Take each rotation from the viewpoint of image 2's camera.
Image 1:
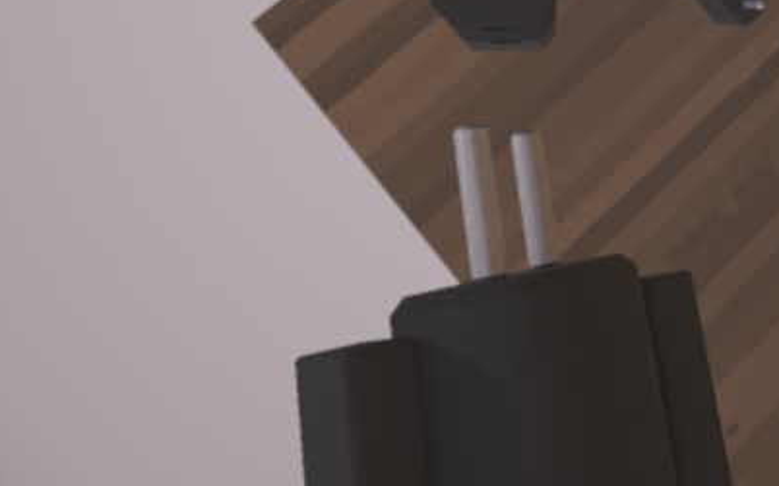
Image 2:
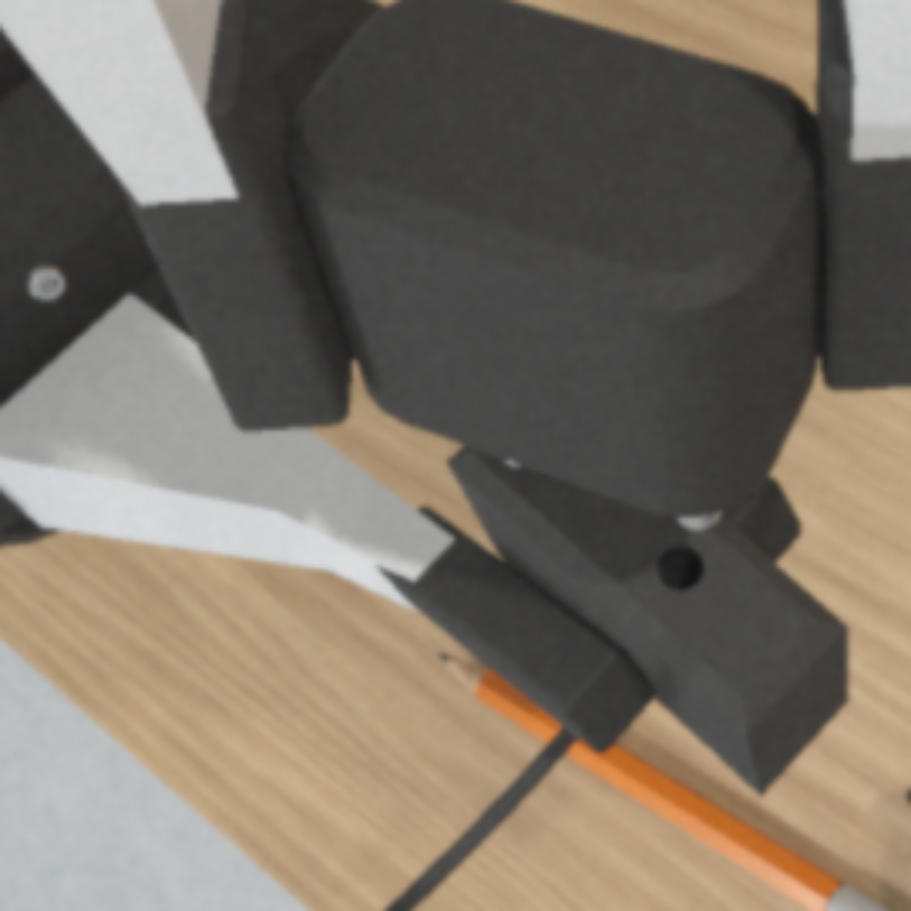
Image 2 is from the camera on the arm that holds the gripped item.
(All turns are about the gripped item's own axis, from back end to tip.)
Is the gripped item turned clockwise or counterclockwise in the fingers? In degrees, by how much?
27 degrees clockwise
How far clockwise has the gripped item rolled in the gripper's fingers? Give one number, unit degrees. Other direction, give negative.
27
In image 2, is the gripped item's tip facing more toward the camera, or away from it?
Away
